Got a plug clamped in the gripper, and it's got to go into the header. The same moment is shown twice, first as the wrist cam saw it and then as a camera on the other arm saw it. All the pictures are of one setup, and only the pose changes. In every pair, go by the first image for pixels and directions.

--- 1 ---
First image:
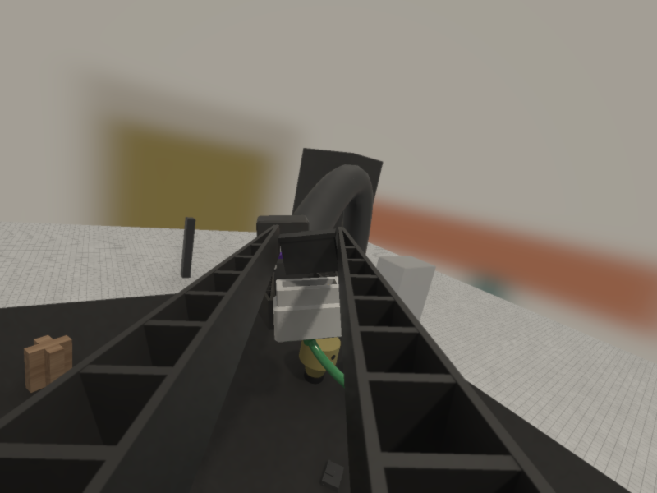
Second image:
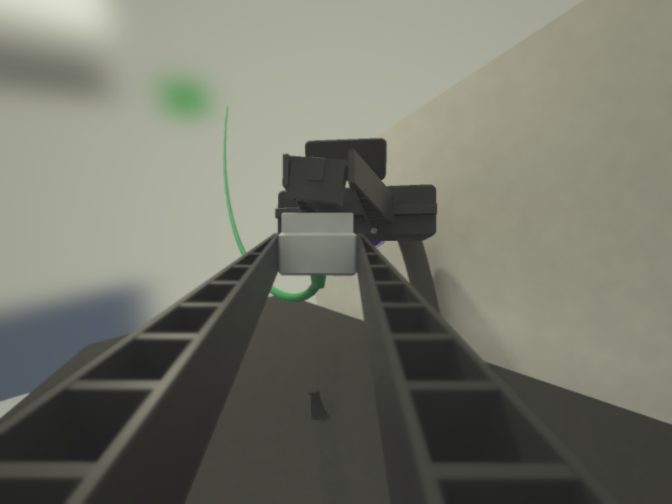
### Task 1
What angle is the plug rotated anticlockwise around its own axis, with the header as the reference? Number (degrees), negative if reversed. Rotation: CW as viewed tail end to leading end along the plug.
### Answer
-16

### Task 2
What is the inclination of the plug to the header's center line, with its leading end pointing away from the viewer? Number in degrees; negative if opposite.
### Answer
2

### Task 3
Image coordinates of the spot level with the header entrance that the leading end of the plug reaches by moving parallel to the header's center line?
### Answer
[312, 281]

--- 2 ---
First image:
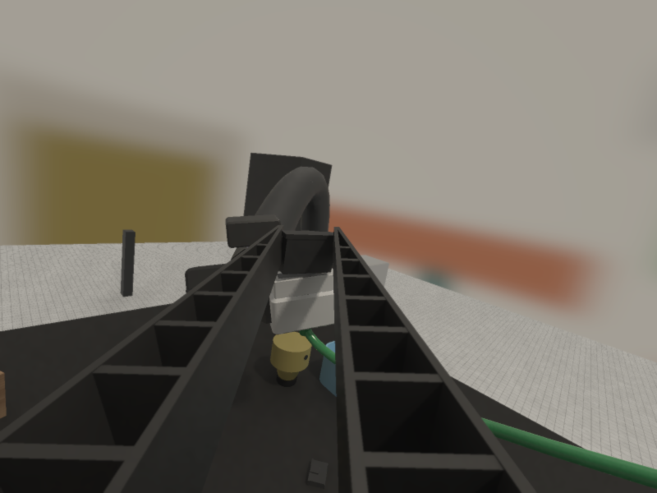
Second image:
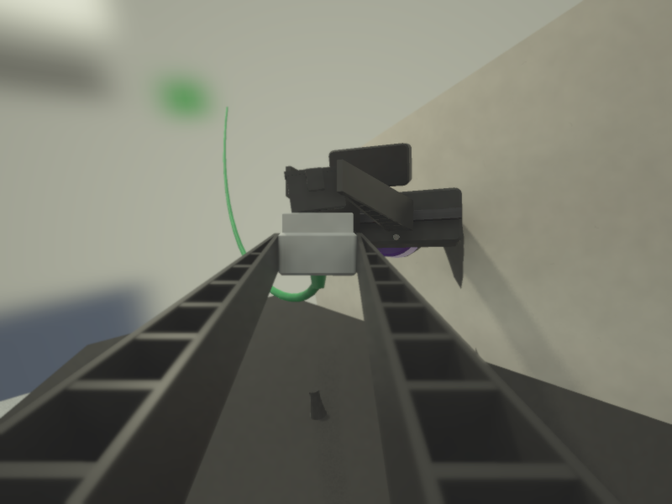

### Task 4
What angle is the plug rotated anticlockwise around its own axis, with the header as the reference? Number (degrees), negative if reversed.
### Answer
8

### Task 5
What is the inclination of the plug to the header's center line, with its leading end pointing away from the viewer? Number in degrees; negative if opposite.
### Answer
0

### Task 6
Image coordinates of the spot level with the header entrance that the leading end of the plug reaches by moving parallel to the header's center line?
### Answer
[305, 275]

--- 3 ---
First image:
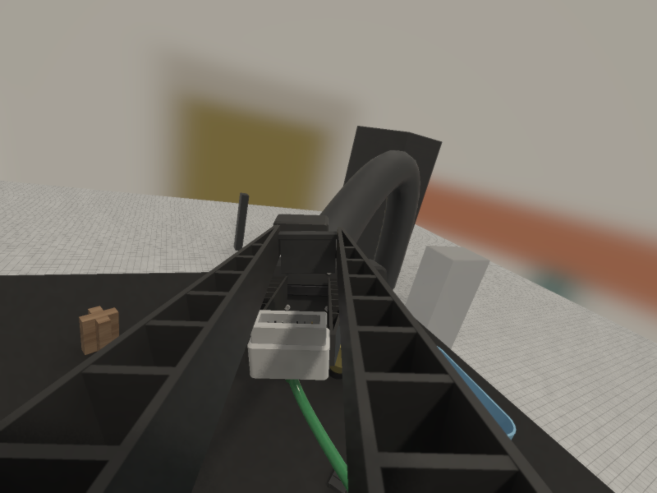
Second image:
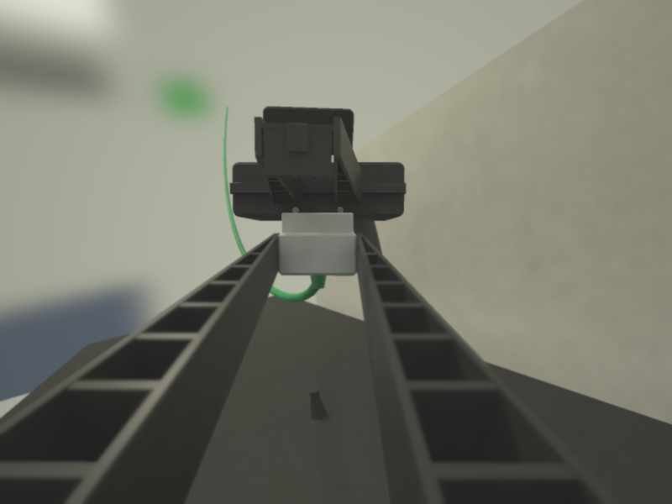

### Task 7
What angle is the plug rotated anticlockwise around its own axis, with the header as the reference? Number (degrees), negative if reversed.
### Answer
4

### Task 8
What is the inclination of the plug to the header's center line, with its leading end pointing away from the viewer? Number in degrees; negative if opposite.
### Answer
-5

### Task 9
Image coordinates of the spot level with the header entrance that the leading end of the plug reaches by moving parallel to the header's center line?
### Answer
[308, 293]

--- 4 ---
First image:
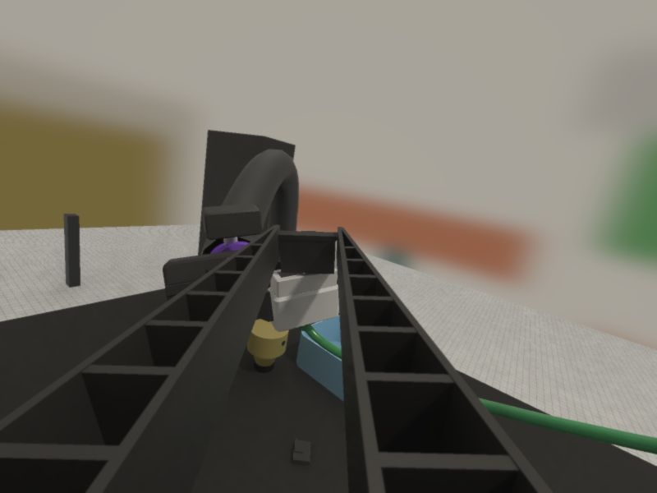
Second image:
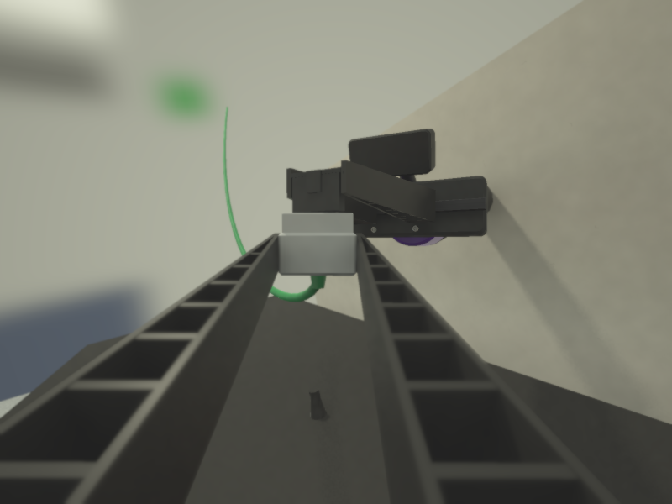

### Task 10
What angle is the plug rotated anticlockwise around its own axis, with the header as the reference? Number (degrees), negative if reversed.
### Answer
-27

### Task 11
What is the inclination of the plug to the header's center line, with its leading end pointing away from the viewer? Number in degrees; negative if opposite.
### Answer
0

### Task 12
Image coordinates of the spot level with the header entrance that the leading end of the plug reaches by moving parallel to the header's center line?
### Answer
[307, 273]

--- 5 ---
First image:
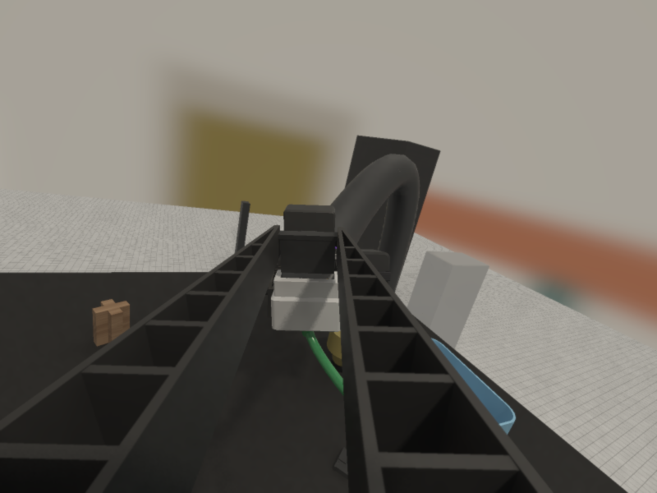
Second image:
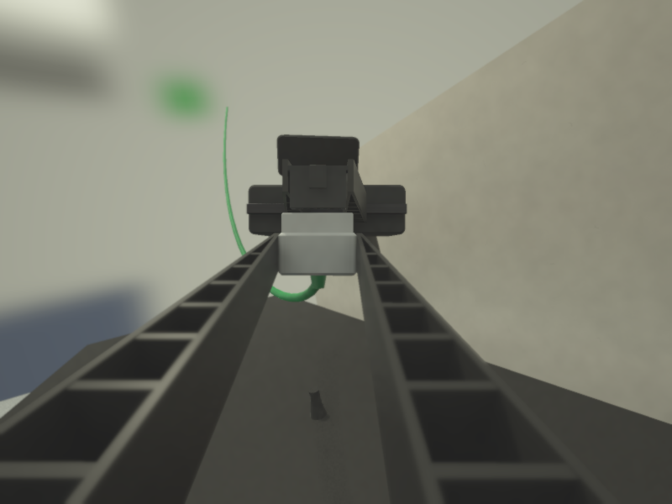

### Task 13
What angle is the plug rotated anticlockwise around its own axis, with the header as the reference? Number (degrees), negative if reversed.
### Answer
0

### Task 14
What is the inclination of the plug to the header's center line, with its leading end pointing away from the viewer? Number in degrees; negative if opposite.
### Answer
0

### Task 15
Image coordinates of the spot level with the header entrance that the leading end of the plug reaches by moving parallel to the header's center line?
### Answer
[307, 275]
